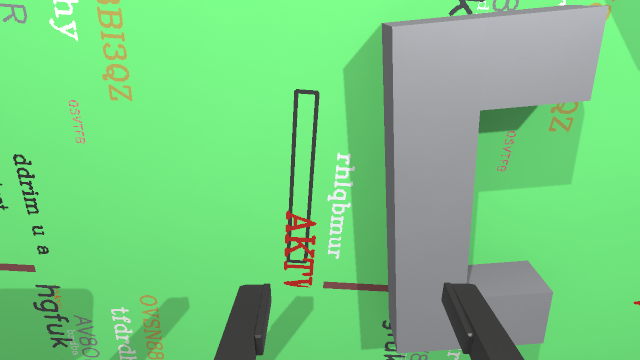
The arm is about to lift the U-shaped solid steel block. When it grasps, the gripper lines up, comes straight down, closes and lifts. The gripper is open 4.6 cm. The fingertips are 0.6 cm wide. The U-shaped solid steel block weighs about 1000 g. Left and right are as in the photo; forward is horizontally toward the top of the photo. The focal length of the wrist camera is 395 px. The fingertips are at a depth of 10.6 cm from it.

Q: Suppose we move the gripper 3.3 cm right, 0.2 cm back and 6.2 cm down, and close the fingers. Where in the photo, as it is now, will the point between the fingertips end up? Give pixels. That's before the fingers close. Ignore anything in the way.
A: (422, 194)

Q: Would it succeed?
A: Yes.

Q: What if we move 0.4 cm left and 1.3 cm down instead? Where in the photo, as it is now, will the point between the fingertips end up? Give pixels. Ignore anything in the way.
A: (340, 261)

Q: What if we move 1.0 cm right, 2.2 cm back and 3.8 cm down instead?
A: (371, 269)

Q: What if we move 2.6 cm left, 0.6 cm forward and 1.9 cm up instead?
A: (247, 327)

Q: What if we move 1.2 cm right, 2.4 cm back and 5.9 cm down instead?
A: (369, 244)

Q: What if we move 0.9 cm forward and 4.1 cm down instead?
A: (347, 192)

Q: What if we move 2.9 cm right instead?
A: (465, 291)

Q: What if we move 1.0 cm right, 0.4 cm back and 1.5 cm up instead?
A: (401, 344)

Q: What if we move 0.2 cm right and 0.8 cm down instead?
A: (360, 273)
